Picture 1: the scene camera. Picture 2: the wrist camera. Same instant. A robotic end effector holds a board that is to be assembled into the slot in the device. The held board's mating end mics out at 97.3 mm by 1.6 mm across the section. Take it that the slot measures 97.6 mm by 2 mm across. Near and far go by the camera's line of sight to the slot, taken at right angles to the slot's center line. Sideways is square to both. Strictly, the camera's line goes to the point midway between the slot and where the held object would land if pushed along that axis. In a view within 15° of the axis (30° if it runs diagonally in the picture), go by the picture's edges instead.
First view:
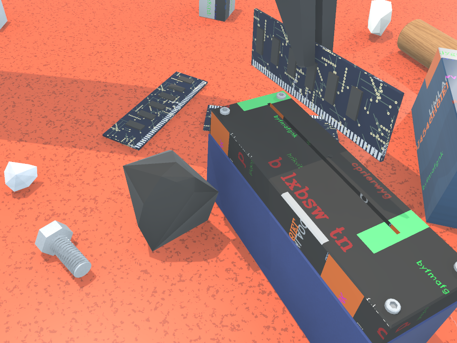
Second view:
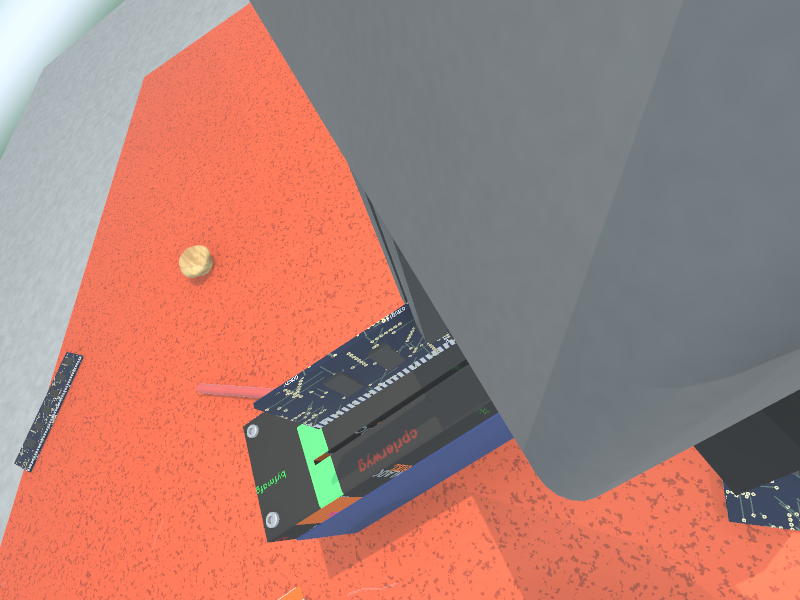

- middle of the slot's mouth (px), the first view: [324, 158]
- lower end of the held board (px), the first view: [306, 105]
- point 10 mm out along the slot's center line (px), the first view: [328, 142]
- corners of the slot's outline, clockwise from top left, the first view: [269, 105], [272, 104], [396, 228], [393, 230]
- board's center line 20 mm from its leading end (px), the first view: [312, 65]
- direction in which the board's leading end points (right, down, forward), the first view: [-0.01, 0.77, 0.63]
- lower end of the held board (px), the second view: [450, 343]
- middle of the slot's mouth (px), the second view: [423, 390]
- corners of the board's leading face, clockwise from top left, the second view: [324, 420], [585, 255], [589, 259], [325, 425]
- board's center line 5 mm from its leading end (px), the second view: [445, 337]
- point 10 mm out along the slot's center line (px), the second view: [410, 384]
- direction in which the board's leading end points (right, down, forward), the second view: [0.39, 0.42, 0.82]
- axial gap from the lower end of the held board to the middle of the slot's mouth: 17.7 mm
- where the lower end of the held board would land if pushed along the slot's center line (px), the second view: [470, 358]
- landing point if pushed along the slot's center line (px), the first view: [299, 134]

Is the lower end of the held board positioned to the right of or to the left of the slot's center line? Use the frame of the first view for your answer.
left

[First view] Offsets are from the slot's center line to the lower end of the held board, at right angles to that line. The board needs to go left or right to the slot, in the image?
Right

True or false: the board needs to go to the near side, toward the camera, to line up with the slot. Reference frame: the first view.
True

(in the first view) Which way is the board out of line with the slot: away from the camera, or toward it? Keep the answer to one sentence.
It is out of line away from the camera.

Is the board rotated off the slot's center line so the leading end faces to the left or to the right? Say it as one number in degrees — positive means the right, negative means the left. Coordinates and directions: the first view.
4

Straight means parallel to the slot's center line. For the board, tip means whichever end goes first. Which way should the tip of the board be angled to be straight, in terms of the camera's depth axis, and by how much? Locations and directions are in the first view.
Away from the camera, 4°

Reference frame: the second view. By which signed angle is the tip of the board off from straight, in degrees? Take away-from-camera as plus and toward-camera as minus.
+2°

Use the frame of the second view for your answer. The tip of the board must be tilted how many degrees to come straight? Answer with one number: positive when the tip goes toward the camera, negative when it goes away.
+2°
